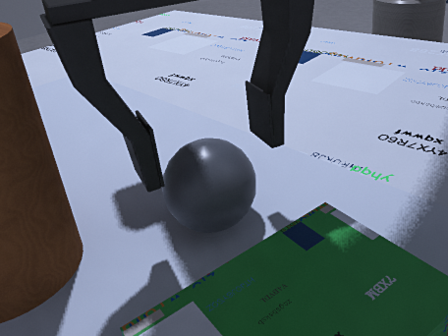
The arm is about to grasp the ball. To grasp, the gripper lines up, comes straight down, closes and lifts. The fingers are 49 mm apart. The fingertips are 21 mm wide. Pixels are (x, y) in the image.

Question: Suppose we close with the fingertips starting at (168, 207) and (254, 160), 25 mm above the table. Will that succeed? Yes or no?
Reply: Yes
